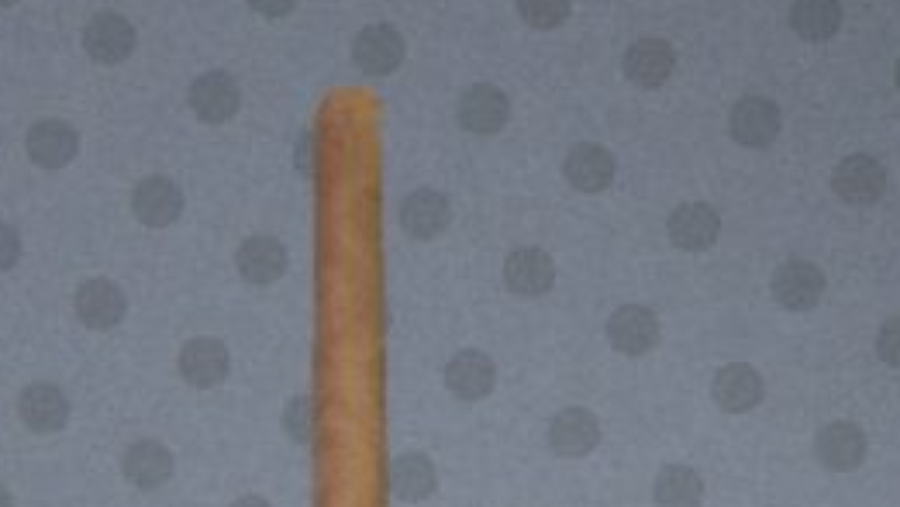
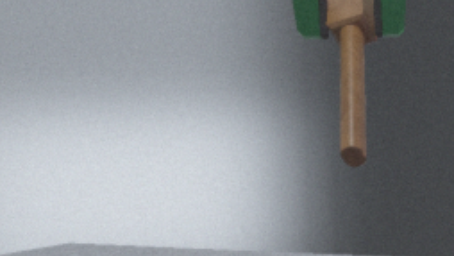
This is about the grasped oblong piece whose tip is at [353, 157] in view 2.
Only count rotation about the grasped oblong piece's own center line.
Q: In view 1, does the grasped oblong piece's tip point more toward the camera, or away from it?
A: away
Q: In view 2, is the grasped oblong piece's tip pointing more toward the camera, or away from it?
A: toward
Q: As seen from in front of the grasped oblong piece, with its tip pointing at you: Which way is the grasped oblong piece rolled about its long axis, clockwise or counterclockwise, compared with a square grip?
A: counterclockwise
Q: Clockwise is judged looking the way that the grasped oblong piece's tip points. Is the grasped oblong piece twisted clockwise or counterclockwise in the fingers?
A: clockwise
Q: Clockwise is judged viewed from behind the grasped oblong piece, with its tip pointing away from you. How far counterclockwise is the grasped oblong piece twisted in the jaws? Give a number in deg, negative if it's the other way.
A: -20
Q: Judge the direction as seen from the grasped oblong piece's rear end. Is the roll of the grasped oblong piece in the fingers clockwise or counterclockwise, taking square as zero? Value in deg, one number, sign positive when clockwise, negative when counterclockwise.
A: +20
